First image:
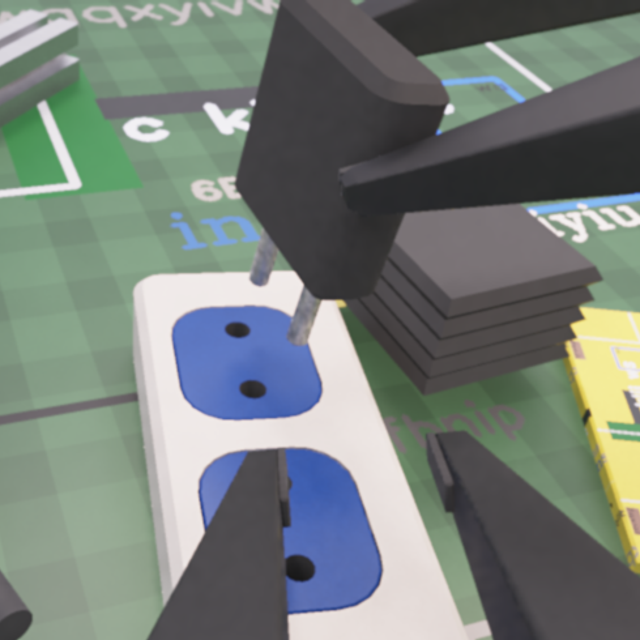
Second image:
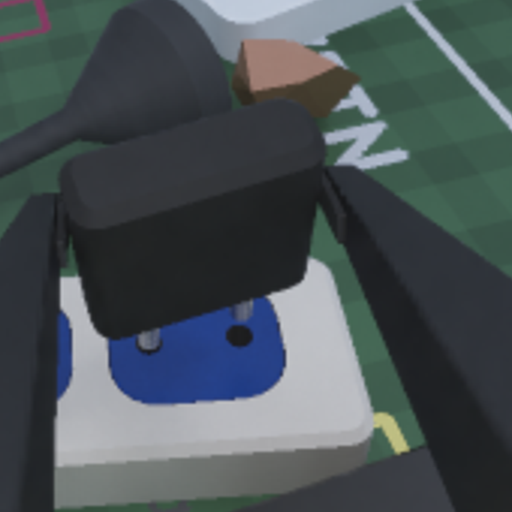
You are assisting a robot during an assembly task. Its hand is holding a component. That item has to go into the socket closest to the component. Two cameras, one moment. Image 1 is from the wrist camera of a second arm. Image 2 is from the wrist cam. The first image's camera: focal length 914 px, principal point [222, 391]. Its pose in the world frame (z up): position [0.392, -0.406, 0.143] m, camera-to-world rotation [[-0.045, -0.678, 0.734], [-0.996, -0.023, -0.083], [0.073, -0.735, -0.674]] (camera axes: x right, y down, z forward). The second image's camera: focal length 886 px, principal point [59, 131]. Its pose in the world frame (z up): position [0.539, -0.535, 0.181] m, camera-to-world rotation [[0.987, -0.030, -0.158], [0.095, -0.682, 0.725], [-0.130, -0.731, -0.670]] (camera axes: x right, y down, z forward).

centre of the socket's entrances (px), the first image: [244, 358]
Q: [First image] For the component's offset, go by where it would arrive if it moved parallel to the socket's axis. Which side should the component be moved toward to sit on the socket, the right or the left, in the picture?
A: left
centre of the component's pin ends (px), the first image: [276, 310]
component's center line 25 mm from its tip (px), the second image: [193, 261]
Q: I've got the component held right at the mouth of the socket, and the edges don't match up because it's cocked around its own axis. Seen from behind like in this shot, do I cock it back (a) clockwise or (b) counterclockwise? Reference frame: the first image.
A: a
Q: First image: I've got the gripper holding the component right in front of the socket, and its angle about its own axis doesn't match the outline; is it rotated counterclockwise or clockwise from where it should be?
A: It's rotated 13.1° counterclockwise from where it should be.
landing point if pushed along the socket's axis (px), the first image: [269, 357]
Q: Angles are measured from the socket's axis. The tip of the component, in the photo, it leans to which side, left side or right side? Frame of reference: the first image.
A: left
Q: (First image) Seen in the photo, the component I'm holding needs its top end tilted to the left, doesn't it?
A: Yes
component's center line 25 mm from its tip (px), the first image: [310, 202]
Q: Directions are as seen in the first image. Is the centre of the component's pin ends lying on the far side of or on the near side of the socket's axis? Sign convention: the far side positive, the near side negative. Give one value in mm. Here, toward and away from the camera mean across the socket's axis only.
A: +1.3
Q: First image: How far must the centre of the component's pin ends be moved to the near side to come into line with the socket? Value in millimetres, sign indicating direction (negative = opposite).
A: +1.3
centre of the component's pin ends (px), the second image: [195, 326]
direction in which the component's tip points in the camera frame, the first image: [-0.21, 0.73, 0.65]
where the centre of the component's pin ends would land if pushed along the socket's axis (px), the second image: [196, 361]
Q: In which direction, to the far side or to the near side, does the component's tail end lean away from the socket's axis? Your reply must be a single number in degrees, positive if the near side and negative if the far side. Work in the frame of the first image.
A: -2.0
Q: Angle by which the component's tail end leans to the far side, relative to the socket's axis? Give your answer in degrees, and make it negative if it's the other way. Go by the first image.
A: +2.0
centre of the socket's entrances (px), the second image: [193, 339]
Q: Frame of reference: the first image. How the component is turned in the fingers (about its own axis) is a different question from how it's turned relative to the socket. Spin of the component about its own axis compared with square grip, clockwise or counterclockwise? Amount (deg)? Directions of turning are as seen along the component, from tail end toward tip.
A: counterclockwise, 13.1°
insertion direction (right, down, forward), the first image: [-0.07, 0.73, 0.67]
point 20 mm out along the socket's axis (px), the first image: [254, 280]
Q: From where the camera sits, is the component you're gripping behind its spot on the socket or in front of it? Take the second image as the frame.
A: In front
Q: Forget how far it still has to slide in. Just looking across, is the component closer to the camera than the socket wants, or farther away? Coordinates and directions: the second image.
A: closer
